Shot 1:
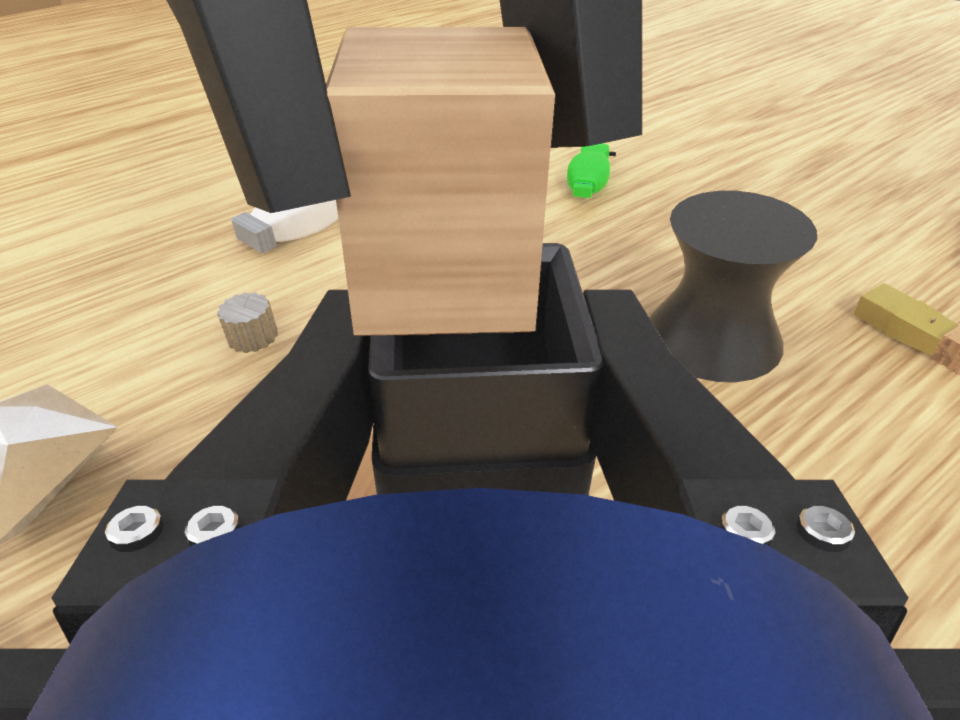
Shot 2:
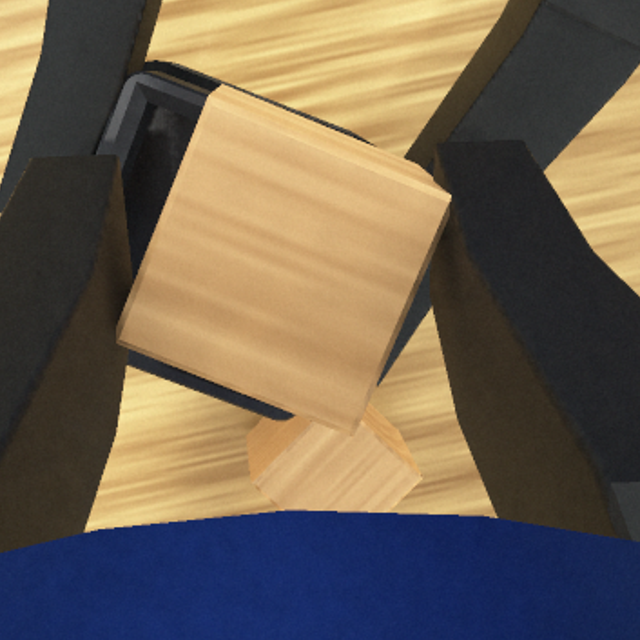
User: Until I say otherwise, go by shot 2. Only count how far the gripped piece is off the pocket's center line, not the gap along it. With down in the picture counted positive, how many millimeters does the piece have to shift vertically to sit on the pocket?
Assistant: 4.8 mm
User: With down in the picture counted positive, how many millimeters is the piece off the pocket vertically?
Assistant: -4.8 mm
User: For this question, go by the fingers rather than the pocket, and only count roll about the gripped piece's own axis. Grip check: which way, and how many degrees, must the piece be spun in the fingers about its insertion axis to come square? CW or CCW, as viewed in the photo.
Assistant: CCW 24°
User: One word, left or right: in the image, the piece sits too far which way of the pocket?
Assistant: right
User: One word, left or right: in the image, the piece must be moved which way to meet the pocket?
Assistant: left
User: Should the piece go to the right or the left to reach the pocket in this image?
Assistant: The left
